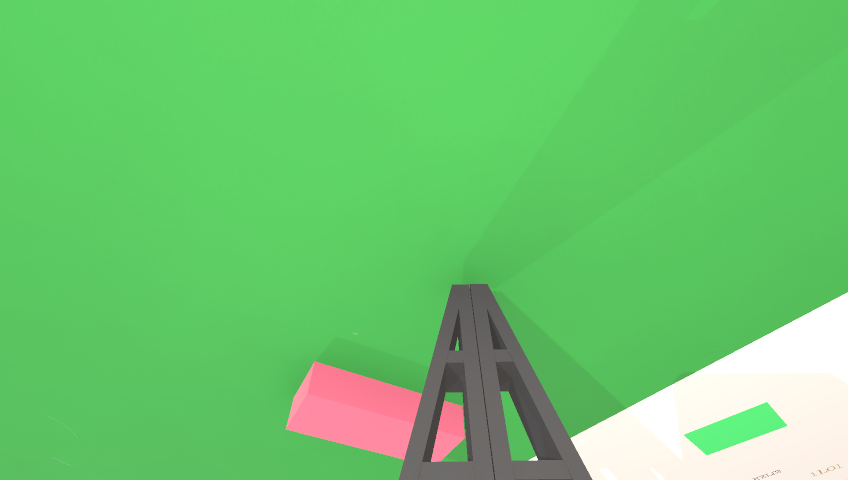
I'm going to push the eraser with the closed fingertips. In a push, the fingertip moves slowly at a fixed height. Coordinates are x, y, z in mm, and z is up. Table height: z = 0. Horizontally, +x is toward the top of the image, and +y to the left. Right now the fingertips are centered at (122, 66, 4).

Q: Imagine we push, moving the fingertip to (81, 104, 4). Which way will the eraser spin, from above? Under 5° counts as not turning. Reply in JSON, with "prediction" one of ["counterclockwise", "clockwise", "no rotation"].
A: {"prediction": "counterclockwise"}

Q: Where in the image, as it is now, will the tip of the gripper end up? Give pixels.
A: (337, 395)
